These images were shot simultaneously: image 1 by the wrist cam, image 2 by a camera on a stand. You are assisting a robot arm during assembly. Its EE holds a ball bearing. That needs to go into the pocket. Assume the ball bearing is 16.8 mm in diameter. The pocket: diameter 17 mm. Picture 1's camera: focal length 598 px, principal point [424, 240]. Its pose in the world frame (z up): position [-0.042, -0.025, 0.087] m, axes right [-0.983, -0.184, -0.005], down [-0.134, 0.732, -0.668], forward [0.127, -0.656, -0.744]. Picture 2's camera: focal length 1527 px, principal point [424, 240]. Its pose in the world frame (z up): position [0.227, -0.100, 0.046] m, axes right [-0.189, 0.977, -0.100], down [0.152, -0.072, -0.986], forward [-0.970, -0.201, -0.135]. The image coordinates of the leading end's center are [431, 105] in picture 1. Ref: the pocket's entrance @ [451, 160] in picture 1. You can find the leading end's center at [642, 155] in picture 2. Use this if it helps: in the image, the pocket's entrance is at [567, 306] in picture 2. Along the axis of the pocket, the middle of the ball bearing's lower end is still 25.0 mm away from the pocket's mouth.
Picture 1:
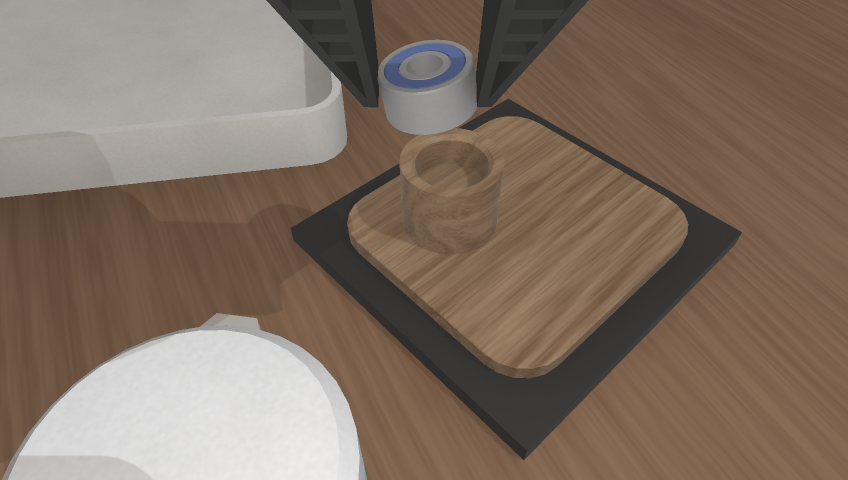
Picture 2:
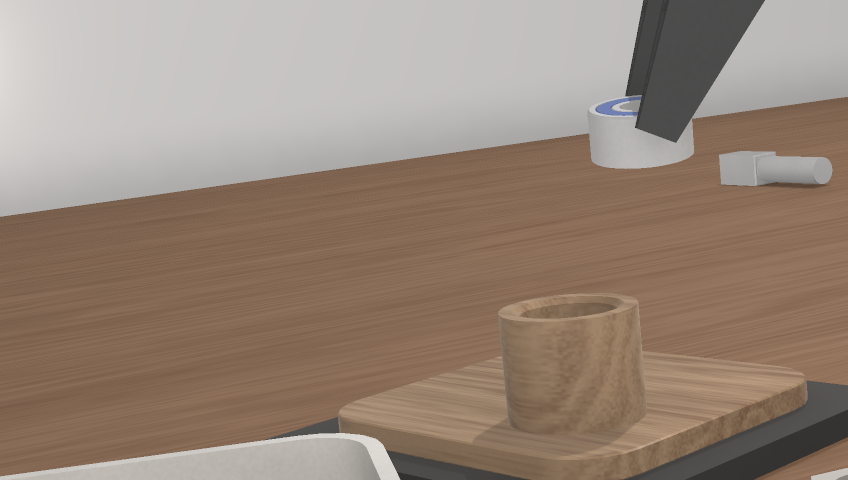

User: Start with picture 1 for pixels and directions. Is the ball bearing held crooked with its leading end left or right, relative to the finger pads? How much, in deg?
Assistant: 9° right
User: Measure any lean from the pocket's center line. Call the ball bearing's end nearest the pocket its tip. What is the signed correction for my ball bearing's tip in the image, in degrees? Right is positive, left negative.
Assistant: -9°
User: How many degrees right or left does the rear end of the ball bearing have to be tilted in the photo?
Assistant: 9° right.
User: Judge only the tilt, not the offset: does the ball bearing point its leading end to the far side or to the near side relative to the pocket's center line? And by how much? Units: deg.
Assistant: 0°
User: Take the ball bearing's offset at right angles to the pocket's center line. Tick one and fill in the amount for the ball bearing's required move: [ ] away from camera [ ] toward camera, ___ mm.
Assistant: Away from camera, 14 mm
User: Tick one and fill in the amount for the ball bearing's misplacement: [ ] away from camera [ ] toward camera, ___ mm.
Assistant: Toward camera, 14 mm
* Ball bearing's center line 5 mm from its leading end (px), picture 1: [427, 81]
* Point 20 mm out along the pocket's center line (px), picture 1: [454, 84]
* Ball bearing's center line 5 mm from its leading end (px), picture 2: [640, 125]
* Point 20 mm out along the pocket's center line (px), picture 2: [557, 190]
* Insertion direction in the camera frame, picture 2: [0.10, 0.99, 0.13]
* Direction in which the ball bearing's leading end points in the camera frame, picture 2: [0.11, 0.95, 0.28]
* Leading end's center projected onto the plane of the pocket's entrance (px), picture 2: [654, 303]
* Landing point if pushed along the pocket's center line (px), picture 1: [431, 204]
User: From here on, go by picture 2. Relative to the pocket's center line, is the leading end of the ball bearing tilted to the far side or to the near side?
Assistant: Far side
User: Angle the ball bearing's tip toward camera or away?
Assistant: toward
